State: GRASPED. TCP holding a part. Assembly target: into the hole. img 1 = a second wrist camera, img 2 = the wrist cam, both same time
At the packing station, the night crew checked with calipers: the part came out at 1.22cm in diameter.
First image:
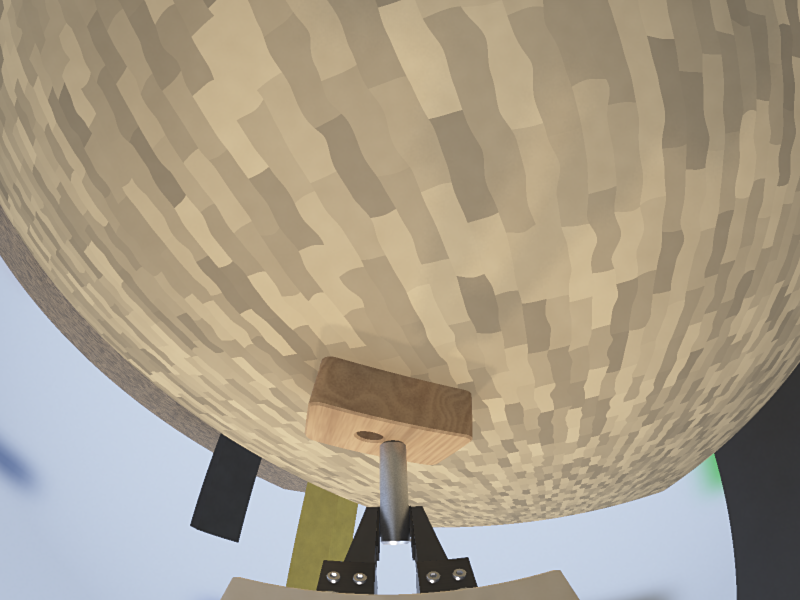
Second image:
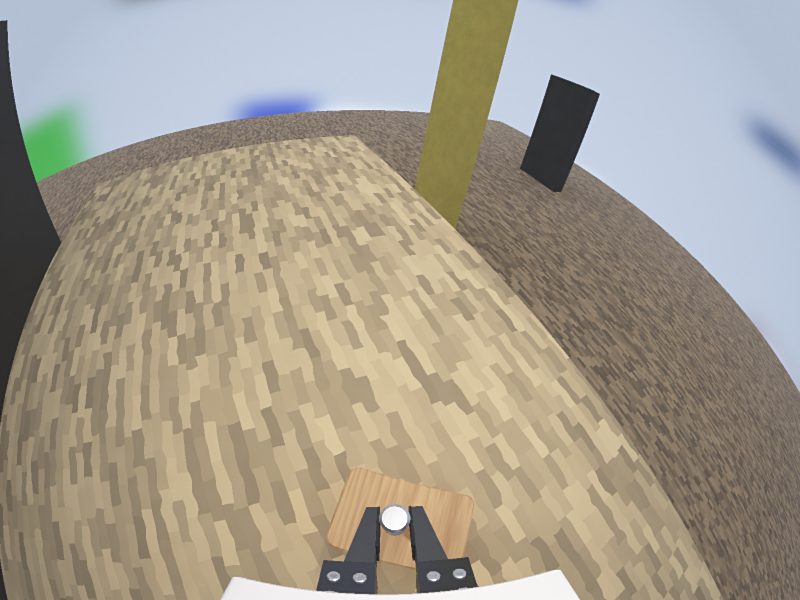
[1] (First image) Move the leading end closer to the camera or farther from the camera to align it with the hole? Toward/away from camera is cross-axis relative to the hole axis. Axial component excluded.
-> Closer
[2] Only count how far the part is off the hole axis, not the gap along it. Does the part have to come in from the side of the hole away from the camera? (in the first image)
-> Yes
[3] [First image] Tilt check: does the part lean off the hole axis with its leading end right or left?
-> Left
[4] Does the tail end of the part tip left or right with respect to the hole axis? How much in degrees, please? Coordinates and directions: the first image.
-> 7.6° right
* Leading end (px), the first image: [392, 443]
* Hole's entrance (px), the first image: [369, 437]
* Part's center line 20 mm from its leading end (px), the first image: [393, 484]
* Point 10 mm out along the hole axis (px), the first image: [366, 457]
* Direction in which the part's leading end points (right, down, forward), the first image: [-0.03, -0.70, 0.71]
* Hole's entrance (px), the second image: [415, 529]
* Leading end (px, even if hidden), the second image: [394, 525]
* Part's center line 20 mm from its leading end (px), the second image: [394, 522]
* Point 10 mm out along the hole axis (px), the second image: [418, 528]
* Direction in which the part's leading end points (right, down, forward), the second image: [-0.02, 0.70, 0.72]
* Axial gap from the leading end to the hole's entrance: 0.7 mm
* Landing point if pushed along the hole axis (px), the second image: [394, 525]
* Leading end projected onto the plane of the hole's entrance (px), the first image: [392, 442]
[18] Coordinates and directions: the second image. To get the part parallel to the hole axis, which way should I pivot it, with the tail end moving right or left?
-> Right
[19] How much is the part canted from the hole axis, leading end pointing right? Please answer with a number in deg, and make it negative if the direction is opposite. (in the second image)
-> 7.6
